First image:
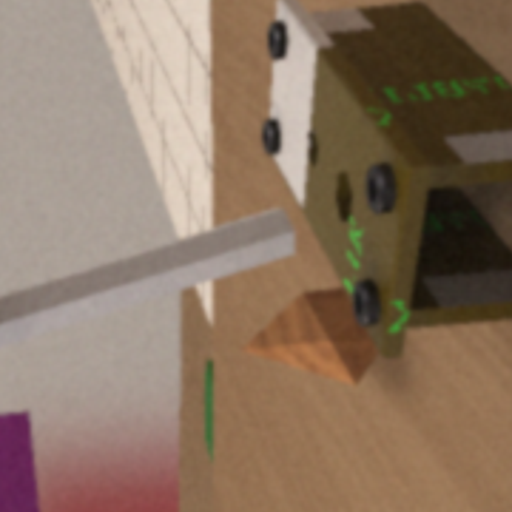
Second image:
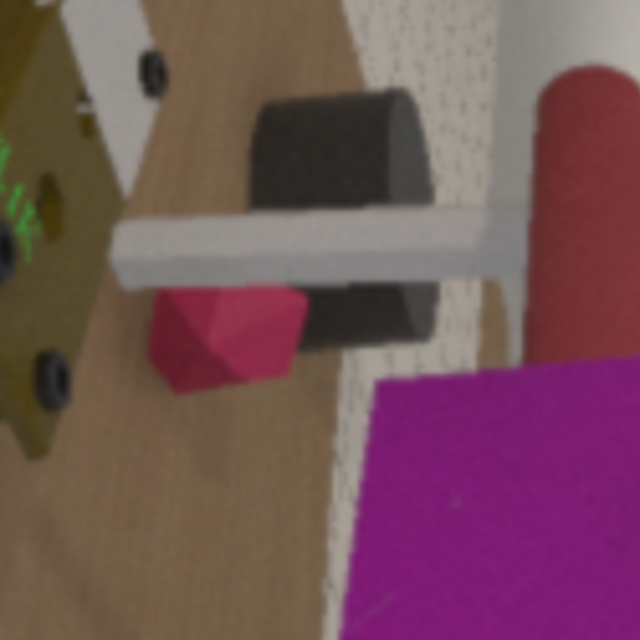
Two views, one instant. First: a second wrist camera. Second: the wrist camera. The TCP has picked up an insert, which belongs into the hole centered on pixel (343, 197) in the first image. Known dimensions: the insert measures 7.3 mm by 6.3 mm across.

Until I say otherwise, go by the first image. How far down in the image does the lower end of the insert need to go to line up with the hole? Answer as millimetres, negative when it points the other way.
-3.9

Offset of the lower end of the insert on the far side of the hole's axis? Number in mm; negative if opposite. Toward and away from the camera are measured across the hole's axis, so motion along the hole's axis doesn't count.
-7.4

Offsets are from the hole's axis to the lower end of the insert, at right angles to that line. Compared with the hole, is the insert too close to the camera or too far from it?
Too close

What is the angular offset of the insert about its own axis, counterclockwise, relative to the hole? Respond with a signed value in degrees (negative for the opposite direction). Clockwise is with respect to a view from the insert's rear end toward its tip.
-3

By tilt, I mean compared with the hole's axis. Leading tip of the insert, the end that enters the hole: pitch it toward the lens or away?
Toward the lens
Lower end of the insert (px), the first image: (284,231)
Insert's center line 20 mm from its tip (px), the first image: (147,274)
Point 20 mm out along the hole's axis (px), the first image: (203,210)
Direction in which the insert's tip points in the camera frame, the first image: [0.95, -0.30, 0.07]
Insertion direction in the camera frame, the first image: [1.00, -0.09, -0.04]
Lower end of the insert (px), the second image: (129,253)
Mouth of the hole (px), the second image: (50,207)
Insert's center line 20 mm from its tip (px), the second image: (306,247)
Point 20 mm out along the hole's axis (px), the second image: (231,188)
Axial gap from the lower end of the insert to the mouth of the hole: 10.6 mm
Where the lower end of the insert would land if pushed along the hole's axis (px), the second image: (32,262)
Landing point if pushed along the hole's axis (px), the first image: (362,223)

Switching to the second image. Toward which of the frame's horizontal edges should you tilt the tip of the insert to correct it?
Toward the bottom edge

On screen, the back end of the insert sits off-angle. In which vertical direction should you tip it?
Up

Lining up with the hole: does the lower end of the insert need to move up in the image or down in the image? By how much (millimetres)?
5.4 mm up

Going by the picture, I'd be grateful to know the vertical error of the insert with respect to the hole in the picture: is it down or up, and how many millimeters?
Down, 5.4 mm

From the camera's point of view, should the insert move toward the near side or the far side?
Toward the far side.
